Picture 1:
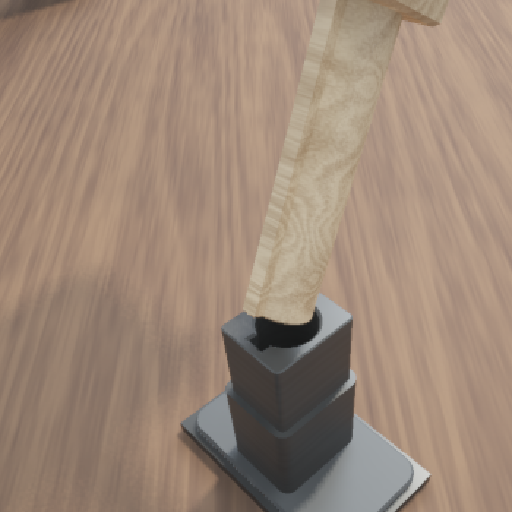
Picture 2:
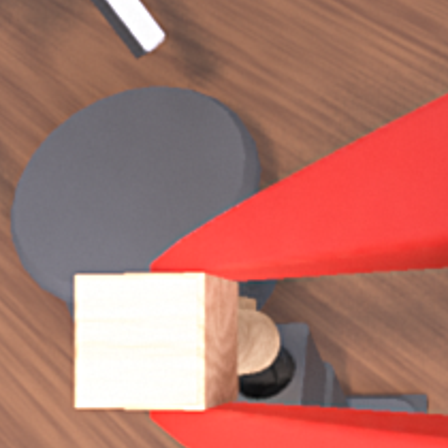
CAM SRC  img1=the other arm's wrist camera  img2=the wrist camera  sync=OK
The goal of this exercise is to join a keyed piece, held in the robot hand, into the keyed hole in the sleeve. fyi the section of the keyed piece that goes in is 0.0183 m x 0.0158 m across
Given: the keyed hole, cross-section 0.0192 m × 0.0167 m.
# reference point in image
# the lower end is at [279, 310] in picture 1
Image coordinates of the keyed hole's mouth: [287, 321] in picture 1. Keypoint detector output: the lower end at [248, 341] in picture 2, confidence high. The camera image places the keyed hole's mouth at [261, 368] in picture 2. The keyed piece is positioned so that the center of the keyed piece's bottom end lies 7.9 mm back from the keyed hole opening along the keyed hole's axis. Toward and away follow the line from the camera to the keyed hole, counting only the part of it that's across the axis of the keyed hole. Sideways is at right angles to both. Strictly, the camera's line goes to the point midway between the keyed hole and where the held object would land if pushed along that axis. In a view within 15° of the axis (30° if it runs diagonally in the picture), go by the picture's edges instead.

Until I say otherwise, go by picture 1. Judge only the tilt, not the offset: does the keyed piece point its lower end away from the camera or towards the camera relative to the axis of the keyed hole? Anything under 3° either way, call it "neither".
towards

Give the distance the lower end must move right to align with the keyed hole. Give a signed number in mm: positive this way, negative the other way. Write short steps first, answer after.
Lower end at [279, 310], keyed hole at [287, 321]
Gap along the axis ≈ 7.9 mm
Pushed straight in, it lands at [281, 332]
Its miss has a component of 6.8 px left
Scale that way ≈ 3.97 px/mm
Offset = 6.8 / 3.97 = 1.7 mm
=> +1.7

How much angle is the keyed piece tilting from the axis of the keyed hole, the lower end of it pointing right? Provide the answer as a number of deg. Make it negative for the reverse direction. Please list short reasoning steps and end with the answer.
Lower end at [279, 310]
50 mm back along its center line: [340, 92]
If it were straight, that would be at [264, 112]
The difference has a component of 82.6 px right
At about 5.23 px/mm, that's 82.6 / 5.23 = 15.8 mm
Its rear end leans asin(15.8 / 50) = 18° that way, so its lower end points left
=> -18

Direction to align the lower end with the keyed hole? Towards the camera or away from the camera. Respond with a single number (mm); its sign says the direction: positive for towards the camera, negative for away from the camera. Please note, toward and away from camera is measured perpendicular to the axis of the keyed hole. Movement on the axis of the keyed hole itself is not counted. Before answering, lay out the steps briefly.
Picture 1: lower end at [279, 310], keyed hole at [287, 321]
Picture 2: lower end at [248, 341], keyed hole at [261, 368]
Let g be the gap along the axis, d the offset away from picture 1's camera, and s the offset to the right in picture 1
s ≈ -1.7 mm
In picture 1 it looks 2.7 mm out along the axis: 0.69 g + 0.73 d + 0.01 s = 2.7
In picture 2 it looks 7.7 mm out along the axis: 0.52 g - 0.81 d - 0.29 s = 7.7
Solving: g = 8.0 mm, d = -3.8 mm
=> -3.8

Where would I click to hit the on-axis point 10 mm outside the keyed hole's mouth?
[285, 293]

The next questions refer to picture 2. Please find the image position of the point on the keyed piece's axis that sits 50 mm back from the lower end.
[202, 341]

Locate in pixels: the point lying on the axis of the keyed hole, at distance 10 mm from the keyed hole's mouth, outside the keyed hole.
[252, 350]

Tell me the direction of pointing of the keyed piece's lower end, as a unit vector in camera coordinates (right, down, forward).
[0.27, 0.00, 0.96]

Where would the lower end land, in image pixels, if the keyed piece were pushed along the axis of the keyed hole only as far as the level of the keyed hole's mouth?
[256, 356]
